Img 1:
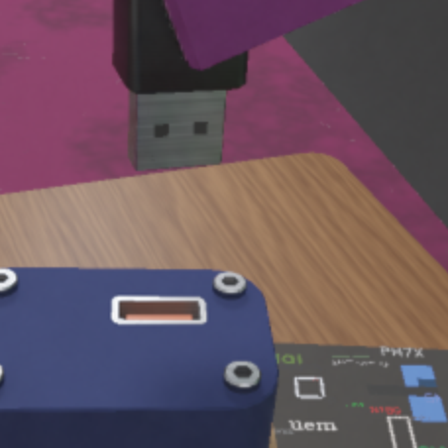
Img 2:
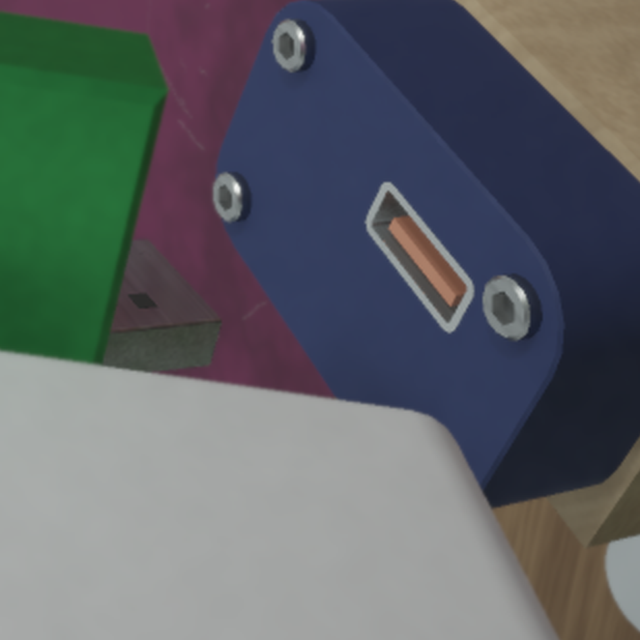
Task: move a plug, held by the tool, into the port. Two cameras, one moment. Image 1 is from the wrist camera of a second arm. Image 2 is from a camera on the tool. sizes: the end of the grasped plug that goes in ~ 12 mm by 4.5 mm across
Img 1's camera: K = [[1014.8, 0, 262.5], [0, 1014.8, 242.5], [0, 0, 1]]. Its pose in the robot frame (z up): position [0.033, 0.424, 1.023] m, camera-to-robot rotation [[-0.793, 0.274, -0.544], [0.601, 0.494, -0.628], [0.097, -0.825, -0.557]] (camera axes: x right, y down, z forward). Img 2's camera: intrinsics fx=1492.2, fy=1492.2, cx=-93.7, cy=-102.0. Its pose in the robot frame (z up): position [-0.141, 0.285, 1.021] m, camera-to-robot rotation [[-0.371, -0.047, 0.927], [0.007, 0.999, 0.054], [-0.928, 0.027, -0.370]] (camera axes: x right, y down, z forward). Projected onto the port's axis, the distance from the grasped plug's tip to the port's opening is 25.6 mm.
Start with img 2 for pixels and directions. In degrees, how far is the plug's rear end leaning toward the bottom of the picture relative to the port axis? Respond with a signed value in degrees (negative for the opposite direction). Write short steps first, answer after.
Tip at (179, 299)
10 mm back along its center line: (75, 310)
If it were straight, that would be at (73, 315)
The difference has a component of 5.1 px toward the top of the picture
At about 12.85 px/mm, that's 5.1 / 12.85 = 0.4 mm
Its rear end leans asin(0.4 / 10) = 2° that way, so its tip points toward the bottom of the picture
Final answer: -2

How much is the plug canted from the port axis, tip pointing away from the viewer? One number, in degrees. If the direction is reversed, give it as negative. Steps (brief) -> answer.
If it were straight, the plug would be seen about 60° from end-on
It's seen about 57° from end-on
Its rear end leans 60 - 57 = 3° toward the viewer, so its tip points away from the viewer
Final answer: 3

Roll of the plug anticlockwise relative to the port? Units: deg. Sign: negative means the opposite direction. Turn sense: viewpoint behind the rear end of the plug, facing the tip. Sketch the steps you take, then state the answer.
Across its tip, its midline runs from (173, 322) to (185, 276)
Matched to the port, that would run from (170, 318) to (188, 280)
So it's rolled about 13° anticlockwise
Final answer: 13

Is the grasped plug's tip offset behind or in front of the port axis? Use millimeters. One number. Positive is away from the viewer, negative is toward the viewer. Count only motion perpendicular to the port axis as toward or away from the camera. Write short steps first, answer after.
Img 2: tip at (179, 299), port at (417, 255)
Img 1: tip at (174, 161), port at (159, 310)
Let g be the gap along the axis, d the offset away from img 2's camera, and s the offset downward in img 2
s ≈ 0.8 mm
In img 2 it looks 19.5 mm out along the axis: 0.78 g + 0.63 d = 19.5
In img 1 it looks 20.2 mm out along the axis: 0.79 g - 0.5 d - 0.36 s = 20.2
Solving: g = 25.5 mm, d = -0.6 mm
Final answer: -0.6
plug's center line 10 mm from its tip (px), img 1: (177, 92)
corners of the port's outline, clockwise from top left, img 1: (118, 300), (199, 301), (201, 320), (117, 320)
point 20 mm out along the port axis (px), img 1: (165, 196)
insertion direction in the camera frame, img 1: [-0.10, 0.83, 0.56]
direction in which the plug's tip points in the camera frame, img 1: [-0.09, 0.86, 0.51]
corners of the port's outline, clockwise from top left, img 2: (388, 188), (469, 287), (448, 325), (370, 225)
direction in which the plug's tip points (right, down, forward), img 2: [0.92, 0.02, 0.40]
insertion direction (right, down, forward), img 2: [0.93, -0.03, 0.37]
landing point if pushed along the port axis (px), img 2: (424, 263)
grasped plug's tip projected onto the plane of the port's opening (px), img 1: (166, 310)

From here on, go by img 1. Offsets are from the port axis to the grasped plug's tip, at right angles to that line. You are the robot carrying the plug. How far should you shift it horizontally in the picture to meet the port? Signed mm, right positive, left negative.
-1.0 mm

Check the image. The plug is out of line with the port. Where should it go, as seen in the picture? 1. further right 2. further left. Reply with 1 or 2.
2
